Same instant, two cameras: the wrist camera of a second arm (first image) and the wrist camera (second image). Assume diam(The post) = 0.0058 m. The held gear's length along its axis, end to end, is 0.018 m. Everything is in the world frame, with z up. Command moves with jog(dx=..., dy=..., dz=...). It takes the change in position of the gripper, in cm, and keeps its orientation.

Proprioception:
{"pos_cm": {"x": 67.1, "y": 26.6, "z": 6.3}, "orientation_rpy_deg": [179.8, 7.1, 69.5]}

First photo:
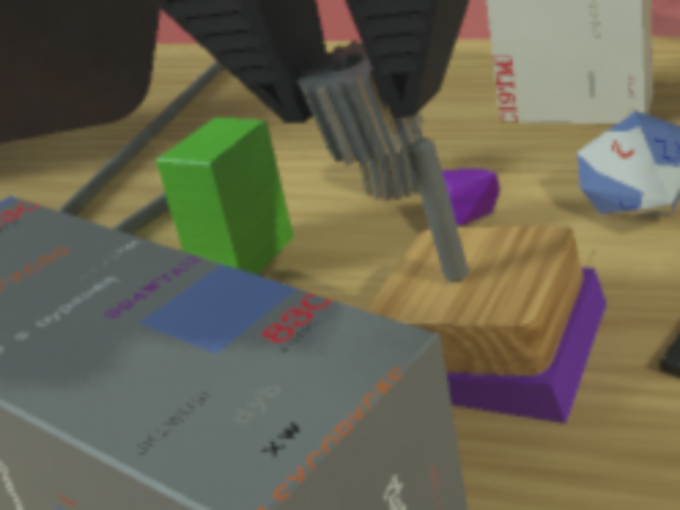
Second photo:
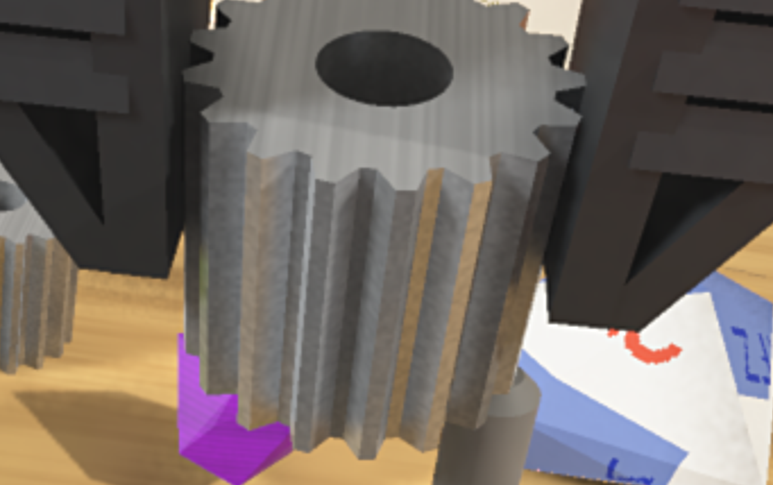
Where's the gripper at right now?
{"x": 67.1, "y": 26.6, "z": 6.3}
